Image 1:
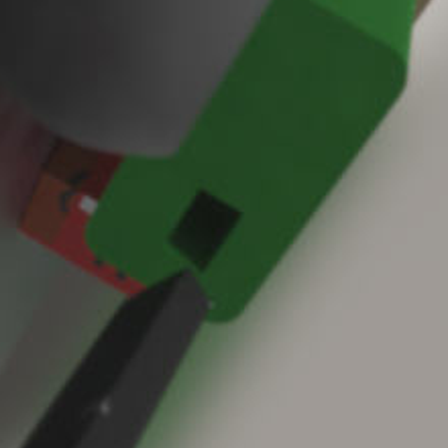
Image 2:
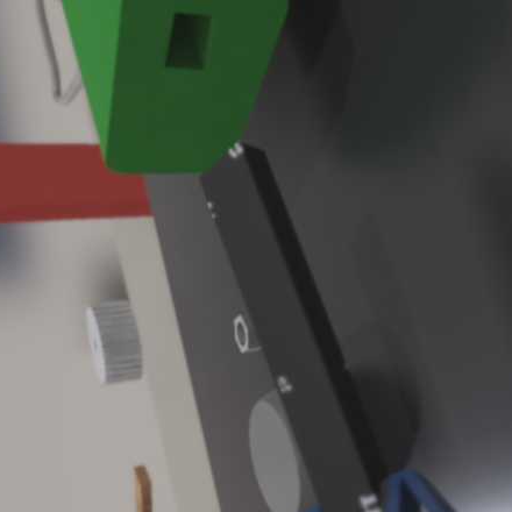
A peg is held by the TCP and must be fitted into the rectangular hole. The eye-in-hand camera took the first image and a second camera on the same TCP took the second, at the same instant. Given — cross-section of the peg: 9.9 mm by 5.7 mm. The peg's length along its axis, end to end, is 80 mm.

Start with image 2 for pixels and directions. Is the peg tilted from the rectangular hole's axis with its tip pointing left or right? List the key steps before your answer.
Tip at (231, 164)
50 mm back along its center line: (341, 455)
If it were straight, that would be at (324, 458)
The difference has a component of 16.7 px right
At about 6.76 px/mm, that's 16.7 / 6.76 = 2.5 mm
Its tail end leans asin(2.5 / 50) = 3° that way, so its tip points left
Answer: left

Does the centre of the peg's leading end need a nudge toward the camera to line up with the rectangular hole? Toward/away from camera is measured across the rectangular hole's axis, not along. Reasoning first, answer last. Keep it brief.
Image 2: tip at (231, 164), rectangular hole at (190, 42)
Image 1: tip at (167, 301), rectangular hole at (201, 231)
Let g be the gap along the axis, d the offset away from image 2's camera, and s the offset to the right in image 2
s ≈ 0.3 mm
In image 2 it looks 17.4 mm out along the axis: 0.73 g + 0.68 d = 17.4
In image 1 it looks 9.7 mm out along the axis: 0.44 g - 0.87 d + 0.23 s = 9.7
Solving: g = 23.2 mm, d = 0.7 mm
Answer: yes

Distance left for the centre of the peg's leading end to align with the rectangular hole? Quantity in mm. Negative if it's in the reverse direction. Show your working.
Tip at (231, 164), rectangular hole at (190, 42)
Gap along the axis ≈ 23.3 mm
Pushed straight in, it lands at (193, 45)
Its miss has a component of 2.0 px right
Scale that way ≈ 6.02 px/mm
Offset = 2.0 / 6.02 = 0.3 mm
Answer: 0.3

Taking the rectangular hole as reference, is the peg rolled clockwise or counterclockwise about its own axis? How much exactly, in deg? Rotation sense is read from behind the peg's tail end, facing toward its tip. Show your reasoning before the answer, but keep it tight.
Across its tip, its midline runs from (211, 181) to (251, 145)
Matched to the rectangular hole, that would run from (223, 182) to (239, 144)
So it's rolled about 28° clockwise
Answer: clockwise, 28°

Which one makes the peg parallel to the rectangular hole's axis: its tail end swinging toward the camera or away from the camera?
toward

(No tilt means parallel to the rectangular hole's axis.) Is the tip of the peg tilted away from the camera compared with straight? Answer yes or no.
no
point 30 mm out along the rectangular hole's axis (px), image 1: (159, 331)
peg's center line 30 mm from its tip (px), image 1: (100, 411)
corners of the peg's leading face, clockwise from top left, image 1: (124, 298), (189, 265), (212, 304), (147, 335)
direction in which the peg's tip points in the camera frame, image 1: [0.36, -0.46, 0.82]
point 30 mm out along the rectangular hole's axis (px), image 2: (240, 198)
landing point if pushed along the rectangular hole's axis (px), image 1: (199, 227)

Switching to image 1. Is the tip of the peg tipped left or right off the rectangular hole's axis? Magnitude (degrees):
right, 4°
